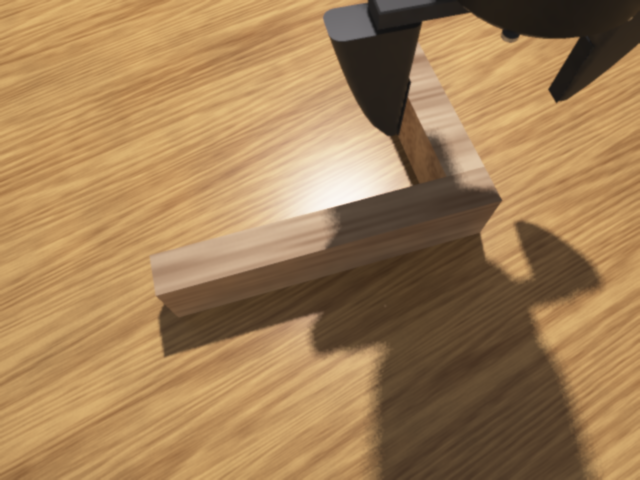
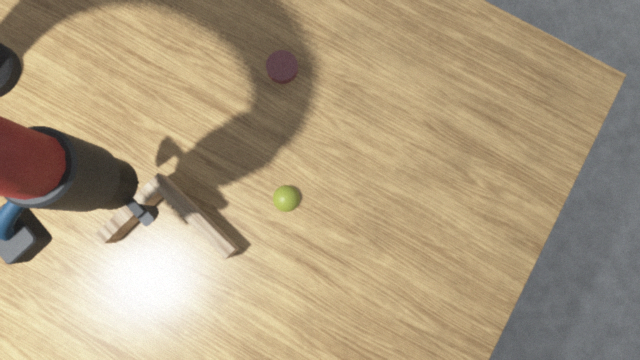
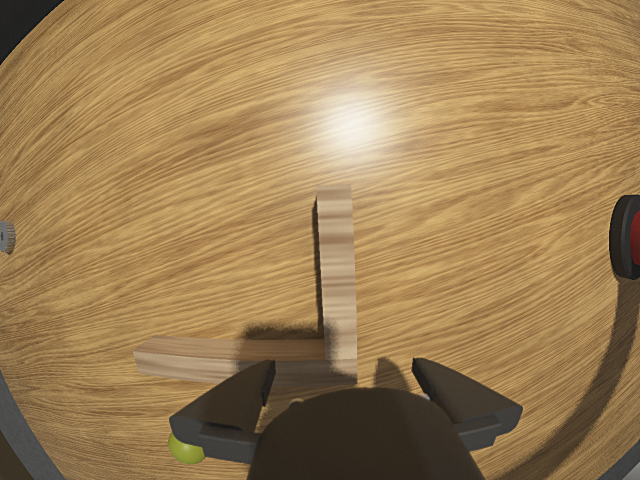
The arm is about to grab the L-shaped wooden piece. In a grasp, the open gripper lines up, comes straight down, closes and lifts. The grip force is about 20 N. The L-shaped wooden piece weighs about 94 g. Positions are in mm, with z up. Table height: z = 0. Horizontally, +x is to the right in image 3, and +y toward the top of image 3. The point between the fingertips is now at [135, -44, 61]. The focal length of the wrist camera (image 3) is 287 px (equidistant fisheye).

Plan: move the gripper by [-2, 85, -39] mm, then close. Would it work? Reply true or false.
true

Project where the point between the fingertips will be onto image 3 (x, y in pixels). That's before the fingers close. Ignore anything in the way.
[337, 195]

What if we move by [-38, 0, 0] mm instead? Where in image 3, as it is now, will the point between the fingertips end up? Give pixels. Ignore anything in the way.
[267, 365]

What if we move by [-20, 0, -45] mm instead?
[308, 333]

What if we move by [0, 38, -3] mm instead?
[346, 291]

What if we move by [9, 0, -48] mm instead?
[353, 331]

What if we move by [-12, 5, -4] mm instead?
[319, 355]

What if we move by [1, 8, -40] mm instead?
[341, 323]

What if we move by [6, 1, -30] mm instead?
[351, 340]
